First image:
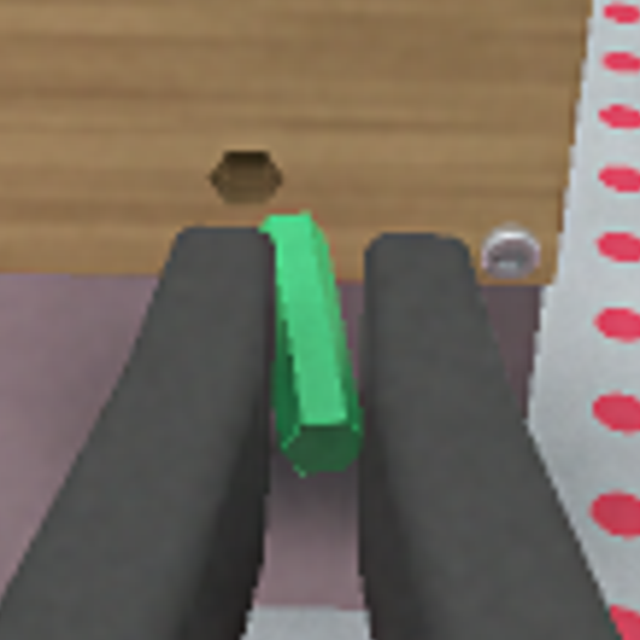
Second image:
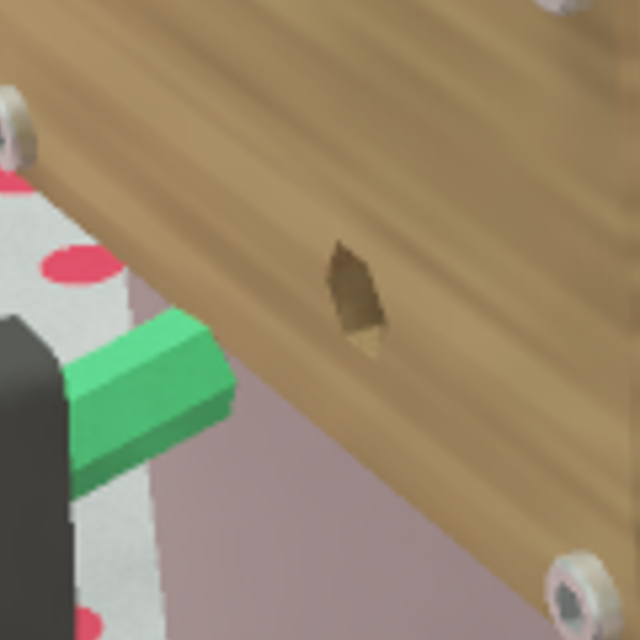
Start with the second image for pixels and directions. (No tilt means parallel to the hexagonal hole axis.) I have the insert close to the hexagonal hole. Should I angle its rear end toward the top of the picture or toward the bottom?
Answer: Top
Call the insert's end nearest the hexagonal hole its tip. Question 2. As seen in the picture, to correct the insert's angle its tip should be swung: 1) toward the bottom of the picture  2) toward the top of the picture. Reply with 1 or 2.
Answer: 1
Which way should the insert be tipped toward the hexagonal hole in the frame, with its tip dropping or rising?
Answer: dropping
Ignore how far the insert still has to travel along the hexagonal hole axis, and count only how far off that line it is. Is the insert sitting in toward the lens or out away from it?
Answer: in
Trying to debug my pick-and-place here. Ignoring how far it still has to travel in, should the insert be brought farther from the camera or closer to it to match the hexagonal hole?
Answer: Farther
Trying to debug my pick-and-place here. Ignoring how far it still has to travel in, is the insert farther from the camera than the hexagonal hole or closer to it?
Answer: Closer
